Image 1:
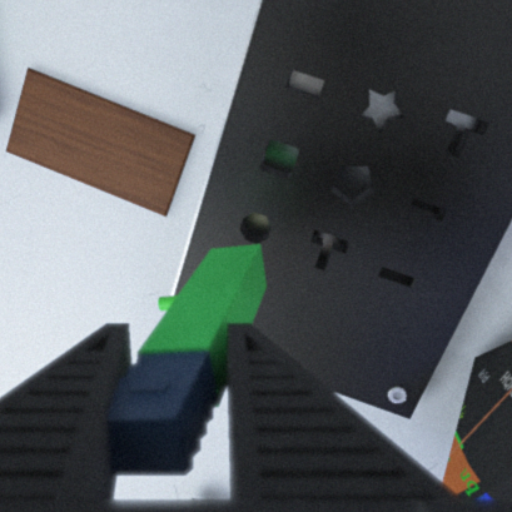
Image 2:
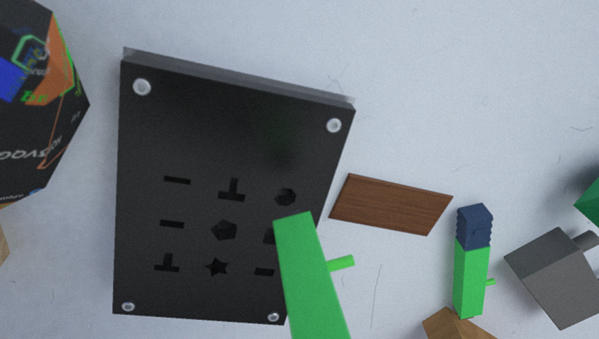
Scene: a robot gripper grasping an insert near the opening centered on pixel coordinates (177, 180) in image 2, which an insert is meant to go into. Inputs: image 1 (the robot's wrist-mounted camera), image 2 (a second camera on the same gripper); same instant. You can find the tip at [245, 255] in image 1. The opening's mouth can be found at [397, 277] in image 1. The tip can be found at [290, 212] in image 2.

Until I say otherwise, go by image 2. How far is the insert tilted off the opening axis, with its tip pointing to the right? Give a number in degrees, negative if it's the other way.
-2
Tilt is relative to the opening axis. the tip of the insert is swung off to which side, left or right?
left
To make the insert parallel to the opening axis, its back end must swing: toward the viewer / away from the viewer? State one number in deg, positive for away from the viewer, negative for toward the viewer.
1
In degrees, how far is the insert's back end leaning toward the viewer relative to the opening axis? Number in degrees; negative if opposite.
1
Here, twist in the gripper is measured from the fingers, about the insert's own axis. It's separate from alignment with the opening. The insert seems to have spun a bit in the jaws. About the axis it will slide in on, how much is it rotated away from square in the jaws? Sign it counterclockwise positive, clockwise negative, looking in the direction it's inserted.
9°
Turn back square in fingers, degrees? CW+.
+9°
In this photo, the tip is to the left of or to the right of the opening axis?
right
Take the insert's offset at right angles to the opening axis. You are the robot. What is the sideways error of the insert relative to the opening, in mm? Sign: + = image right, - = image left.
+33 mm
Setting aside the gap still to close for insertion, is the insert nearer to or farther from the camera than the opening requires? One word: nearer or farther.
farther
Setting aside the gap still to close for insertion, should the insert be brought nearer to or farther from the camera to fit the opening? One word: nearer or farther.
nearer
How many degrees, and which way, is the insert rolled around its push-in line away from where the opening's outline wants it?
26° counterclockwise.
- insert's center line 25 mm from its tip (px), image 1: [221, 300]
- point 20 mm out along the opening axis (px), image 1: [405, 311]
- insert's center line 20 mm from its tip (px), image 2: [302, 259]
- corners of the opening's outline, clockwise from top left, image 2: [164, 176], [190, 180], [189, 185], [164, 181]
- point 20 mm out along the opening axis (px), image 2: [163, 221]
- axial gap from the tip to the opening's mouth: 12 mm
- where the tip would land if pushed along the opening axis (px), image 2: [286, 189]
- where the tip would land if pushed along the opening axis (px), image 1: [252, 239]
